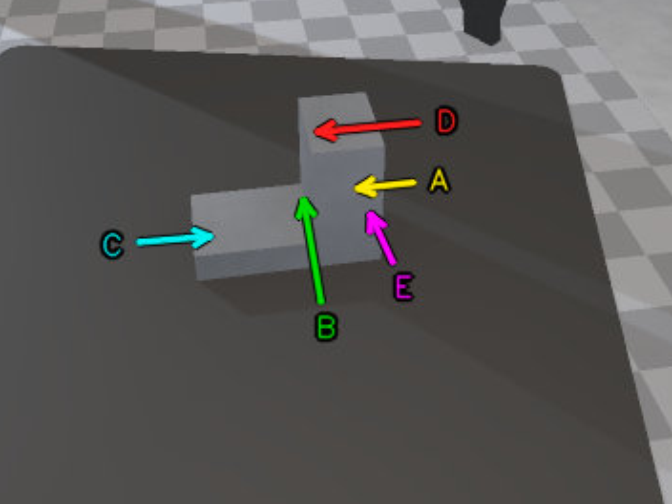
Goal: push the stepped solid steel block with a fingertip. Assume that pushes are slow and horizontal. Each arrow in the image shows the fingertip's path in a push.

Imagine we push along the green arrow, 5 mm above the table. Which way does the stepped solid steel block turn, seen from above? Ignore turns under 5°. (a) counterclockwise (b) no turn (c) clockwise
c
